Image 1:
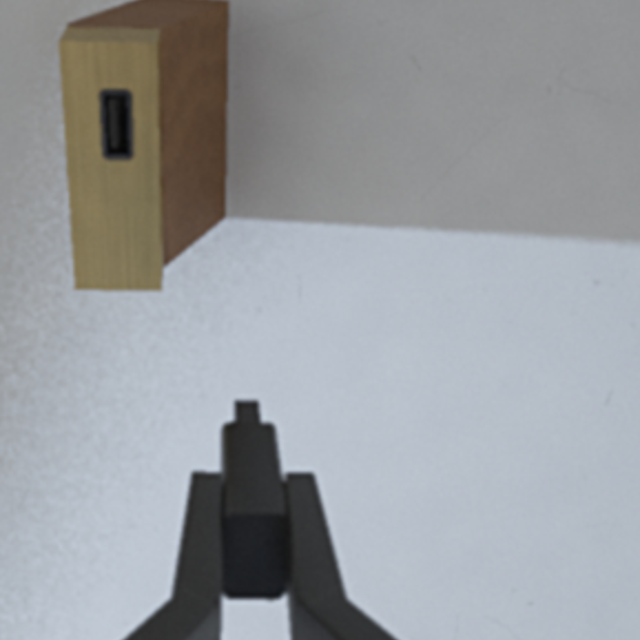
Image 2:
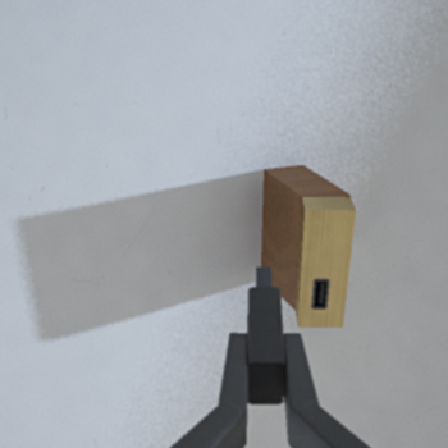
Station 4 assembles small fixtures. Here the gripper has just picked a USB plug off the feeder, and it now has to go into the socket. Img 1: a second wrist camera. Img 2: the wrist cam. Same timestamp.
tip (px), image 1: (245, 431)
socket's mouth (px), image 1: (116, 124)
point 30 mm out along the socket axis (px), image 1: (104, 169)
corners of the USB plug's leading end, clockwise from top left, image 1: (233, 399), (259, 399), (257, 462), (232, 461)
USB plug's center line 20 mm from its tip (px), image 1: (249, 480)
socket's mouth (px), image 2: (320, 294)
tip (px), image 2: (263, 283)
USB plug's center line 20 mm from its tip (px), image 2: (264, 323)
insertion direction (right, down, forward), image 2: [-0.01, -0.55, 0.83]
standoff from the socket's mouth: 62.5 mm
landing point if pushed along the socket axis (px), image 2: (259, 209)
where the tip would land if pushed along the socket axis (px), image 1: (240, 292)

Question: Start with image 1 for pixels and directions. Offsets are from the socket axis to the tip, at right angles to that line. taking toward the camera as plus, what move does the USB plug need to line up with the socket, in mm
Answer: +33.6 mm

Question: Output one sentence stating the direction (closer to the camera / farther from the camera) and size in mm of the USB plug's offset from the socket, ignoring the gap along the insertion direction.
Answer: The USB plug is 33.6 mm farther from the camera.

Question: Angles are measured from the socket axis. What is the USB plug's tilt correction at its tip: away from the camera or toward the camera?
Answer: The tip needs 6° toward the camera.
